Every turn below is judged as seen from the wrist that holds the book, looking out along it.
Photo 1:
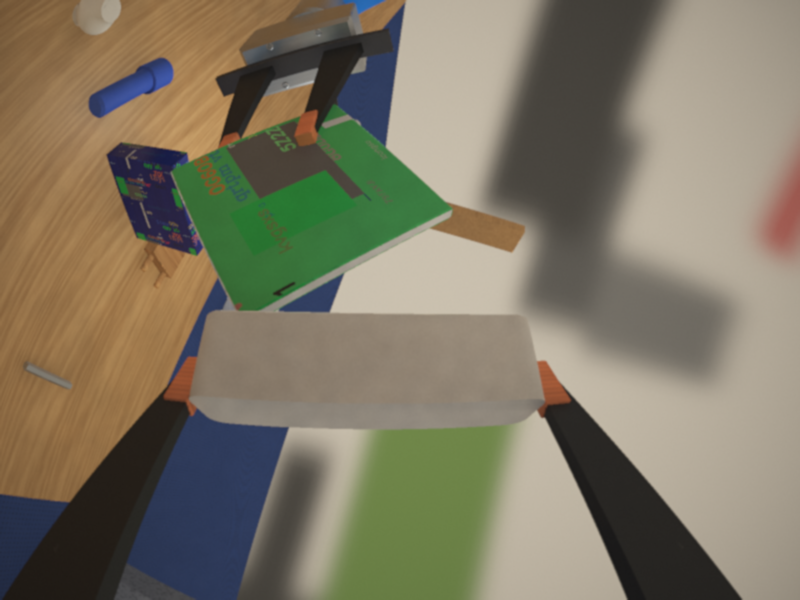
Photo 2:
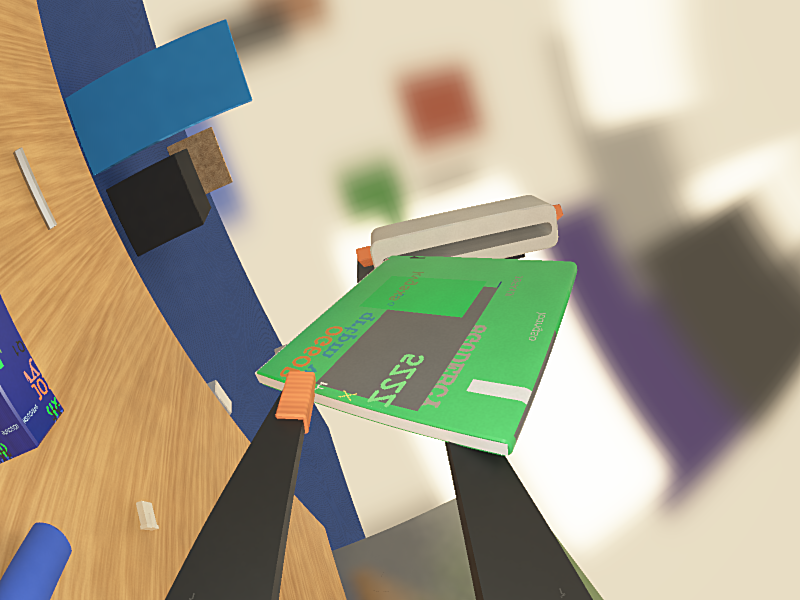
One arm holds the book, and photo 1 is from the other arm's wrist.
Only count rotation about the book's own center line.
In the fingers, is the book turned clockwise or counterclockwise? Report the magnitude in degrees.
18 degrees counterclockwise
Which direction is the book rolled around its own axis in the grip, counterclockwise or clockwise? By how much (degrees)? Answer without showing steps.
18 degrees counterclockwise
